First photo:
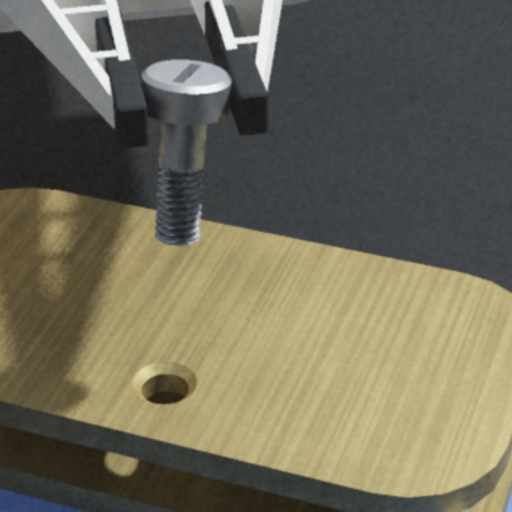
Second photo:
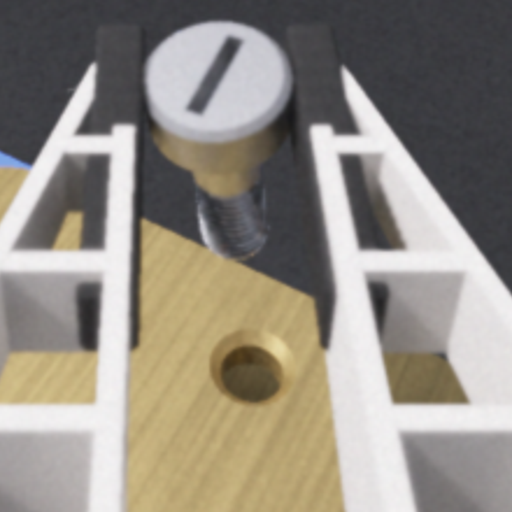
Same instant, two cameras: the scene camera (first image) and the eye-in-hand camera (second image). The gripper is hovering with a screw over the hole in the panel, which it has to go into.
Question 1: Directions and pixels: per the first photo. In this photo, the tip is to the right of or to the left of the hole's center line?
right
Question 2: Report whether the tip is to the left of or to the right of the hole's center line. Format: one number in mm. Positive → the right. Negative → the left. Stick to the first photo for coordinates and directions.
3.3
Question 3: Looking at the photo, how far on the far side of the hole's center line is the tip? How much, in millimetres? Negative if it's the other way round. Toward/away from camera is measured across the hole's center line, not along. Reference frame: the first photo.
3.0
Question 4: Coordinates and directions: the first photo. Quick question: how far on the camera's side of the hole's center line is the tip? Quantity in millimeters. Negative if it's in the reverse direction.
-3.0
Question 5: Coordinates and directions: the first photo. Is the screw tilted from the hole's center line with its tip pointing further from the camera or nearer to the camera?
nearer
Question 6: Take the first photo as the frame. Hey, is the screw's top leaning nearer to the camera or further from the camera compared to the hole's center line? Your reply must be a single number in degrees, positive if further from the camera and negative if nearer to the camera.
11
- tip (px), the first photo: [177, 237]
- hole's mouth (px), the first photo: [164, 382]
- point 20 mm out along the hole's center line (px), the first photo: [160, 297]
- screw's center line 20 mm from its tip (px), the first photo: [183, 131]
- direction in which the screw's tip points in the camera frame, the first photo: [-0.07, 0.92, 0.40]
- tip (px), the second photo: [235, 232]
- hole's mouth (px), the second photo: [252, 366]
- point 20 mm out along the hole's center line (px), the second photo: [259, 272]
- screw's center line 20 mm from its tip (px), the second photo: [223, 135]
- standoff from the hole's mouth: 30.7 mm
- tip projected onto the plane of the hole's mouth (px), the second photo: [226, 383]
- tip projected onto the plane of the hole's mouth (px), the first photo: [182, 371]
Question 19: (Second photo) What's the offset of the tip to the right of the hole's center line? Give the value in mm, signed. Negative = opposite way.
-3.3
